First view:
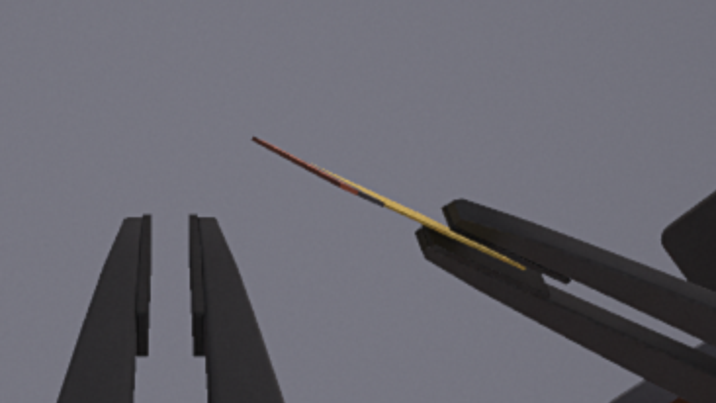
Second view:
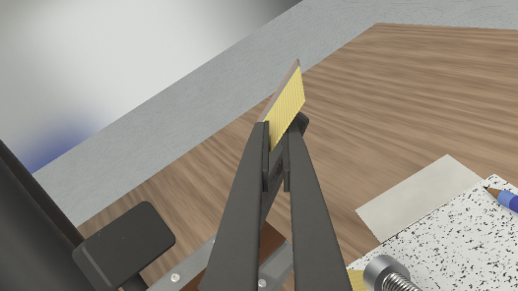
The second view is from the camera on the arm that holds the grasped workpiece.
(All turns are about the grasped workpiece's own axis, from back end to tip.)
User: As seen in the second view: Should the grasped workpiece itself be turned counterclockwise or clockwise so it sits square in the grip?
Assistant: counterclockwise

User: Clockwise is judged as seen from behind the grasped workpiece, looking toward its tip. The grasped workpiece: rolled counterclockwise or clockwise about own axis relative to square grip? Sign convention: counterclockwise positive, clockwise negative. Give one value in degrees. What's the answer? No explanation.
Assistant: -32
